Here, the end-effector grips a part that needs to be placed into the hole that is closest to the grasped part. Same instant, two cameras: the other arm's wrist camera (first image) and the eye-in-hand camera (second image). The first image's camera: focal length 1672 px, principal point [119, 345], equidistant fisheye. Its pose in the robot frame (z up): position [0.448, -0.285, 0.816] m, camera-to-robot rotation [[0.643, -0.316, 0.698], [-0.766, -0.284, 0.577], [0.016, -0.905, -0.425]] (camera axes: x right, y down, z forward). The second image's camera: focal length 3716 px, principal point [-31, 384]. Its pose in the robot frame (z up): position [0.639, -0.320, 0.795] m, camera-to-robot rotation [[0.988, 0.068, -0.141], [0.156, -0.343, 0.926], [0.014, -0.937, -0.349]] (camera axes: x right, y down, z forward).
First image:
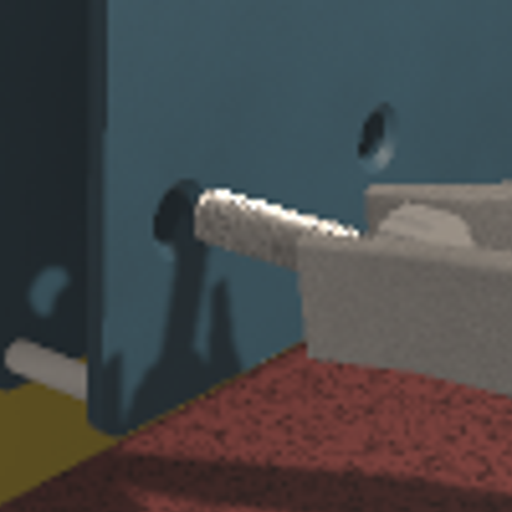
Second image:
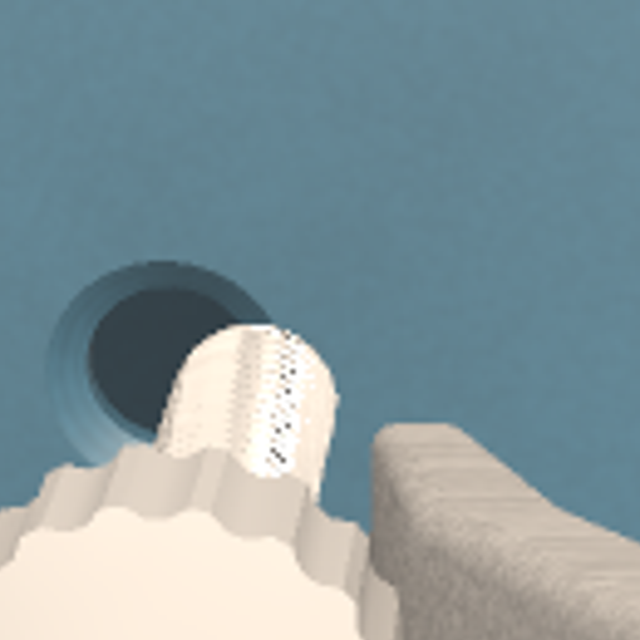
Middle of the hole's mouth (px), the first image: [179, 219]
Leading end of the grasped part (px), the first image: [209, 214]
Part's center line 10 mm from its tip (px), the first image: [265, 232]
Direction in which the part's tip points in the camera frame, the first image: [-0.76, -0.29, 0.59]
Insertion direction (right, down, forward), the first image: [-0.76, -0.29, 0.59]
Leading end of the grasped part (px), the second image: [255, 398]
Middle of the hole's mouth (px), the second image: [166, 378]
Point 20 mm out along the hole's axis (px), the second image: [110, 533]
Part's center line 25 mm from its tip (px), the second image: [196, 604]
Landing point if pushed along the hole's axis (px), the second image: [259, 386]
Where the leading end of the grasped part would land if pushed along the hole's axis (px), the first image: [199, 211]
